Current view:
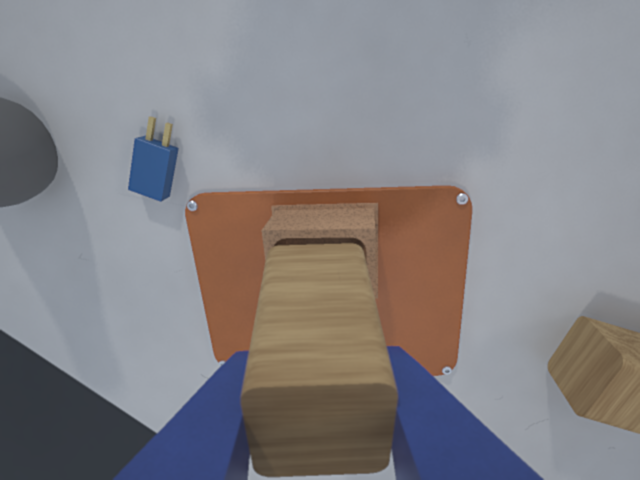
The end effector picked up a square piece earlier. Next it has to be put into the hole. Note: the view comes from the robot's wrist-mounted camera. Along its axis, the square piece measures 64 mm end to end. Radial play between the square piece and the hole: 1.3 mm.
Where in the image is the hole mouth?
x=320, y=280
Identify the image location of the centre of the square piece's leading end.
x=316, y=284
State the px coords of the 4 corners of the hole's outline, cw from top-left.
x=271, y=238, x=366, y=237, x=367, y=319, x=280, y=318
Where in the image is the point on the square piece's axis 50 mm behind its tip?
x=319, y=389
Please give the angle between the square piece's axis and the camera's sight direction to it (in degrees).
36.3°
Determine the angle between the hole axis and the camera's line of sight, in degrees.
29.0°
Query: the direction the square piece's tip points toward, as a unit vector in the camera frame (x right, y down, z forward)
[-0.03, -0.50, 0.86]
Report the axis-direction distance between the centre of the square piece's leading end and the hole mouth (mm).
12.6 mm
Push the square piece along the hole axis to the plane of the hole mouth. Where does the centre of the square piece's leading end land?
x=319, y=270
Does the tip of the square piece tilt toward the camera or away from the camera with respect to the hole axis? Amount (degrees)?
Toward, 5.5°
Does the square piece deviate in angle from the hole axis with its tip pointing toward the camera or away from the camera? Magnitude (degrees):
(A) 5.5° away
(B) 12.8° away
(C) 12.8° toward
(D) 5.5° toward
D
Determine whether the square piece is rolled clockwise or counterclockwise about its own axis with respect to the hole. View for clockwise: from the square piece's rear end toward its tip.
Clockwise
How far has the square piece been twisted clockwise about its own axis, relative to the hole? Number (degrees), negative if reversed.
2.6
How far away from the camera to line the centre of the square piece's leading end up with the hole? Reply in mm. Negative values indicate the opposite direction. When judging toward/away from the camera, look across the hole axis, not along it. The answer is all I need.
4.6
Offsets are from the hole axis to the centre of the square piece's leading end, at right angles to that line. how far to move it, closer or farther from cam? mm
farther, 4.6 mm
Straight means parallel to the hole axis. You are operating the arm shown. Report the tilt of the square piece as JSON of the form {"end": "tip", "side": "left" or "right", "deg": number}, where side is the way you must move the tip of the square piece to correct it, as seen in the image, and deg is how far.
{"end": "tip", "side": "right", "deg": 9.0}
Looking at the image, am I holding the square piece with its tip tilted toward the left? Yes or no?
Yes
